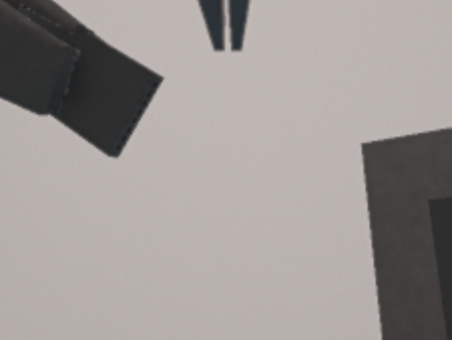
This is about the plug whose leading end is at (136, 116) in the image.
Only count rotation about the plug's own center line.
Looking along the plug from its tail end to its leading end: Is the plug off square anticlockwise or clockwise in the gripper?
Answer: Anticlockwise
